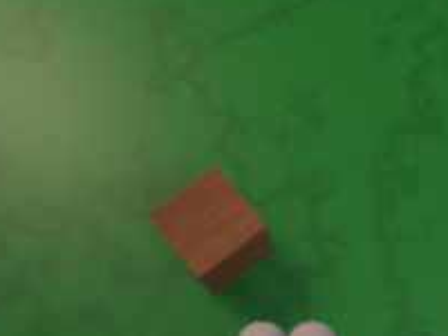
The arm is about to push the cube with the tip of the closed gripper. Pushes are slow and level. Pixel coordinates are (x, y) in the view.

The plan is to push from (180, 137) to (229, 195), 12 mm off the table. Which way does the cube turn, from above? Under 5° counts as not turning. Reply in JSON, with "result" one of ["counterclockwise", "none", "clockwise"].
{"result": "clockwise"}
